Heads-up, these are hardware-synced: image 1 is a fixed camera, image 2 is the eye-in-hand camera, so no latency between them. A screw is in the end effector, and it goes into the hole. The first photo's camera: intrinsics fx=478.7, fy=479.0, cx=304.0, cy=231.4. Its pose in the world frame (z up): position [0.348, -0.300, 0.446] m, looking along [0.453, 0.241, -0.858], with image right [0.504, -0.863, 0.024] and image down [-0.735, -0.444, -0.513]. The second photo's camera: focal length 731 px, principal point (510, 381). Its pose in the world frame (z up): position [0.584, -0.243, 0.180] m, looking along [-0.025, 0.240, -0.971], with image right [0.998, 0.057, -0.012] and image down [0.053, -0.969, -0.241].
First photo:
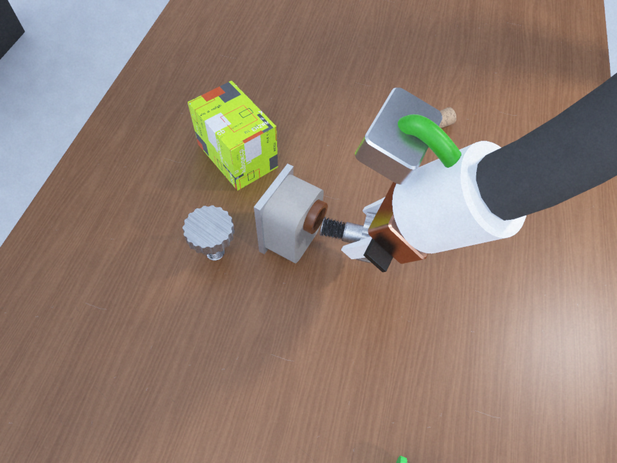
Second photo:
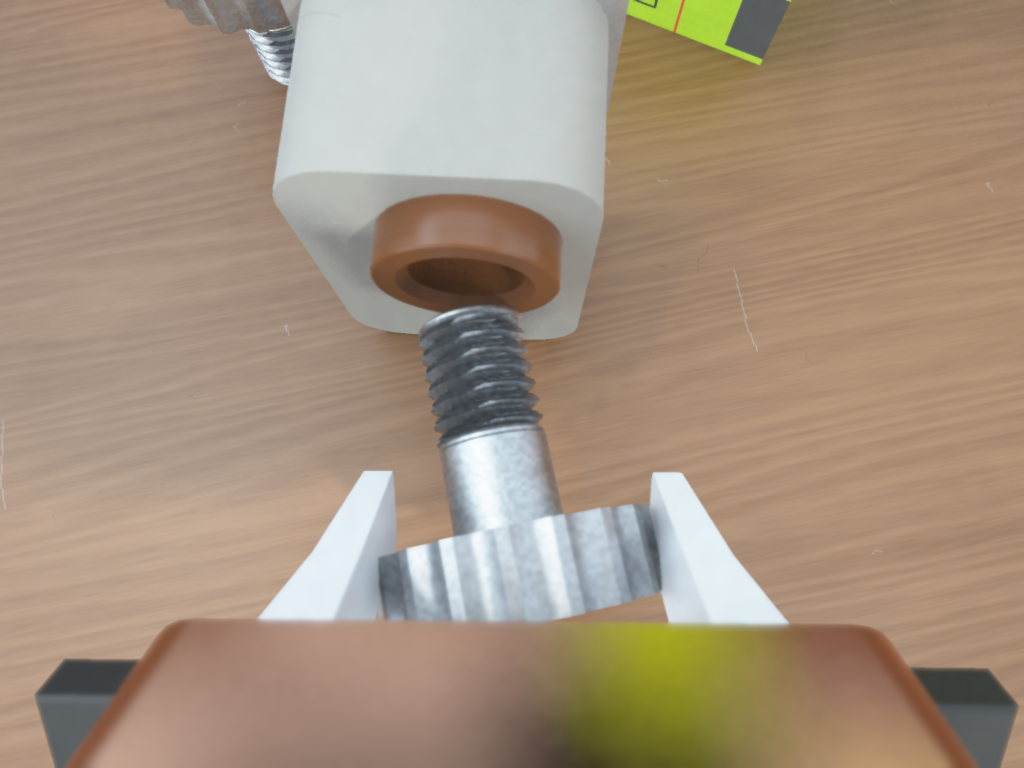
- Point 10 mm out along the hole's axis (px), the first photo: (328, 223)
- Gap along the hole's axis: 3.4 mm
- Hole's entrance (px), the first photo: (319, 218)
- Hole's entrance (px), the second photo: (465, 285)
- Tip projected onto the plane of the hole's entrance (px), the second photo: (470, 306)
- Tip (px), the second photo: (469, 323)
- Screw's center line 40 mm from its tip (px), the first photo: (362, 235)
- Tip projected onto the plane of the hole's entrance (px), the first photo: (319, 224)

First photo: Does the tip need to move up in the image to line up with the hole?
Yes
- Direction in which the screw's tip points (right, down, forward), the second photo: [-0.20, -0.95, 0.25]
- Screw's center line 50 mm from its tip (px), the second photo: (523, 597)

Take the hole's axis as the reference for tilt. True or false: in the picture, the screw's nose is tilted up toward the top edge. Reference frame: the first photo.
False

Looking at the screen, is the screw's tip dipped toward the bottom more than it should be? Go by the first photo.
Yes

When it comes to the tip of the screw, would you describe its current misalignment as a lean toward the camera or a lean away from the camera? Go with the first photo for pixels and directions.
Toward

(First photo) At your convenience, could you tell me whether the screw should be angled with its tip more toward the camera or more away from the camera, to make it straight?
Away

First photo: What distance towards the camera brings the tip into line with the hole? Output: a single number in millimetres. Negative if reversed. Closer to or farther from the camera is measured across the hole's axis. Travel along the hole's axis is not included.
9.1

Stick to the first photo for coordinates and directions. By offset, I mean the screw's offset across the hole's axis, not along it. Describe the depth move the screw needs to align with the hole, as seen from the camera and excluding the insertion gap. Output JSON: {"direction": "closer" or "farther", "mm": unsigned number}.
{"direction": "closer", "mm": 9.1}
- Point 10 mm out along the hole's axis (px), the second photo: (461, 340)
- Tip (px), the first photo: (322, 226)
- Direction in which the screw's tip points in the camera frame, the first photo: [-0.96, -0.23, 0.13]
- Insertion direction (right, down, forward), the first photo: [-0.86, -0.44, 0.24]

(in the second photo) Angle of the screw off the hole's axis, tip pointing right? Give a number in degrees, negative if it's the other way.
-15
